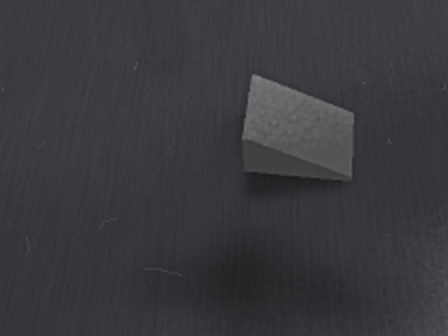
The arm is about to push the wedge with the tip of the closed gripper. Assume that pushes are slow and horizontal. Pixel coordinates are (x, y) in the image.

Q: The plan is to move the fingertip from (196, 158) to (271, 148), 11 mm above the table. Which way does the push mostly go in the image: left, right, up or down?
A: right

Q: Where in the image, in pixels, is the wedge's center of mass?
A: (287, 131)

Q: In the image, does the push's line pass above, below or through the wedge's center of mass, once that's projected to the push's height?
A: Below it

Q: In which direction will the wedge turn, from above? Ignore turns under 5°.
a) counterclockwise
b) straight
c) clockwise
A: a
